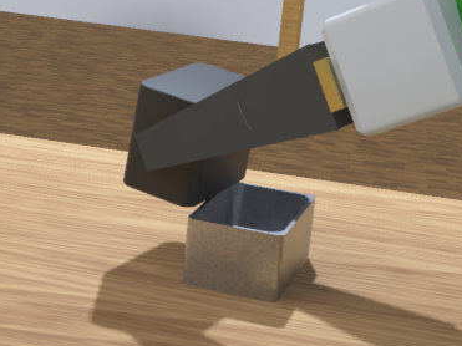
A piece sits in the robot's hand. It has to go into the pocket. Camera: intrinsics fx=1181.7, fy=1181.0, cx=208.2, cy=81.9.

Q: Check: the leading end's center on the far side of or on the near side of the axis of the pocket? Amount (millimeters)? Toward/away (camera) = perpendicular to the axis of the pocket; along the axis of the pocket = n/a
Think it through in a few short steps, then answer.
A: Leading end at (185, 179), pocket at (254, 206)
Gap along the axis ≈ 3.1 mm
Pushed straight in, it lands at (184, 186)
Its miss has a component of 12.5 px to the far side
Scale that way ≈ 0.66 px/mm
Offset = 12.5 / 0.66 = 18.9 mm
Answer: 18.9 mm to the far side
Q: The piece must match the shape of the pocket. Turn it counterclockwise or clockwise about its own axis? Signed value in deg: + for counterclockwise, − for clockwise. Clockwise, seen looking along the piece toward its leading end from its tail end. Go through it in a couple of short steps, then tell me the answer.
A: Across its leading end, its midline runs from (152, 167) to (219, 192)
Matched to the pocket, that would run from (149, 169) to (222, 190)
So it's rolled about 10° clockwise
Answer: 10
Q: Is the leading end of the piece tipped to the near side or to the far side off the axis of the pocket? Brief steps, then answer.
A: If it were straight, the piece would be seen about 74° from end-on
It's seen about 69° from end-on
Its tail end leans 74 - 69 = 5° to the near side, so its leading end points to the far side
Answer: far side
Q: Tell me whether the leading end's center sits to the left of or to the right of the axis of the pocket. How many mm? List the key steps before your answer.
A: Leading end at (185, 179), pocket at (254, 206)
Gap along the axis ≈ 3.1 mm
Pushed straight in, it lands at (184, 186)
Its miss has a component of 71.5 px left
Scale that way ≈ 2.24 px/mm
Offset = 71.5 / 2.24 = 31.9 mm
Answer: 31.9 mm left
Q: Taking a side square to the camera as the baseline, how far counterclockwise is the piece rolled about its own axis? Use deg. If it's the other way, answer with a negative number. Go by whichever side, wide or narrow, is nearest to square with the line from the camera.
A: -25
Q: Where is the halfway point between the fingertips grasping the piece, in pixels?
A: (179, 139)
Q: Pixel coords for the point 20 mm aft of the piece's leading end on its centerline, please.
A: (193, 138)
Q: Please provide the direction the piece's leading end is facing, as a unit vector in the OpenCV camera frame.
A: [-0.18, 0.94, 0.28]
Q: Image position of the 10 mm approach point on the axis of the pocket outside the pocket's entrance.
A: (257, 184)
